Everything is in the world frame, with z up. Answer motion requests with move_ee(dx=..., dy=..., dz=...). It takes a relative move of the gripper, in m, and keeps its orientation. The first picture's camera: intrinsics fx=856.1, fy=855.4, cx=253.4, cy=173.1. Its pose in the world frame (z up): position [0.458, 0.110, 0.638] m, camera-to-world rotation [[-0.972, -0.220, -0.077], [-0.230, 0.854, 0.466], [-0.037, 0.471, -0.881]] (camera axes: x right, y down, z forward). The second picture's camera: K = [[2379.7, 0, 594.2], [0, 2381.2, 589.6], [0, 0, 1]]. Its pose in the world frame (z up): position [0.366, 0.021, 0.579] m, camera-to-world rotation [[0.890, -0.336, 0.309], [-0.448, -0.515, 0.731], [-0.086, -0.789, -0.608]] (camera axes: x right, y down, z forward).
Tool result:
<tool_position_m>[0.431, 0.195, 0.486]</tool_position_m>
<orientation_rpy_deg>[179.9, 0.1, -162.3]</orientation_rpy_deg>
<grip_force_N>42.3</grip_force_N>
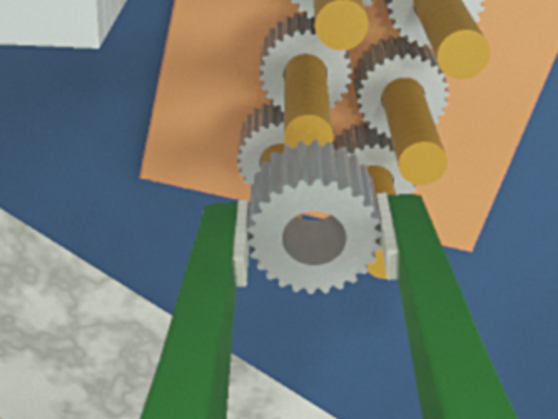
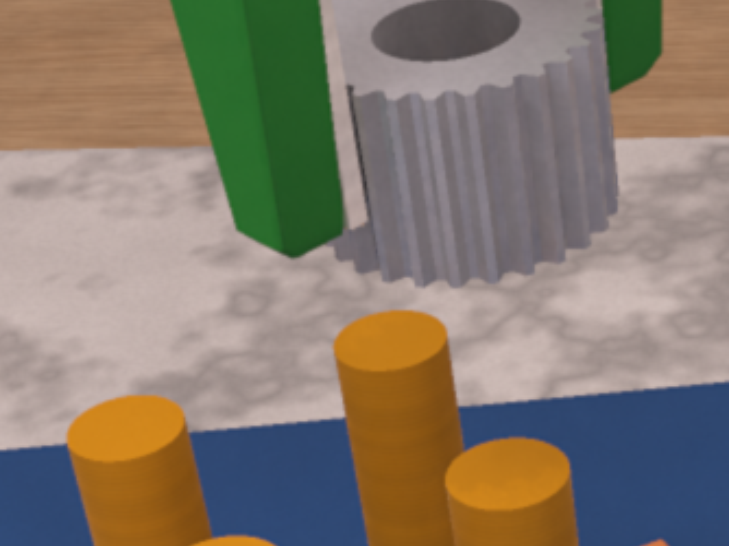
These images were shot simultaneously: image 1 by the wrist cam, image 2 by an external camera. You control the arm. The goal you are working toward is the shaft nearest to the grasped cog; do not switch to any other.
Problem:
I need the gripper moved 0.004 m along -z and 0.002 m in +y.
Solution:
move_ee(dx=0.000, dy=0.002, dz=-0.004)
